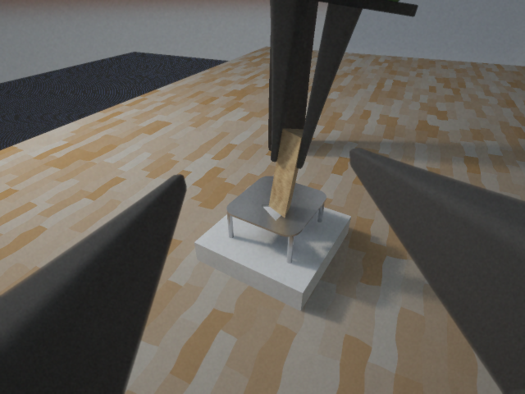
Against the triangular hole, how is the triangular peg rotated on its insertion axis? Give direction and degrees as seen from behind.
Anticlockwise 13°
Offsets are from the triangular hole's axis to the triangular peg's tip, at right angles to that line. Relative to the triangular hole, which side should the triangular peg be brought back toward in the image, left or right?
Left
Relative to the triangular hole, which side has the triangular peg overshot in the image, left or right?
Right
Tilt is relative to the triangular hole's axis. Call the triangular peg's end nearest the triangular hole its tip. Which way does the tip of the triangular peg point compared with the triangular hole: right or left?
Left
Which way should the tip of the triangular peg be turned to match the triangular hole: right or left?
Right
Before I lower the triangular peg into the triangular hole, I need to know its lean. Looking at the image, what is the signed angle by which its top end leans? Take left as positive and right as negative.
-7°
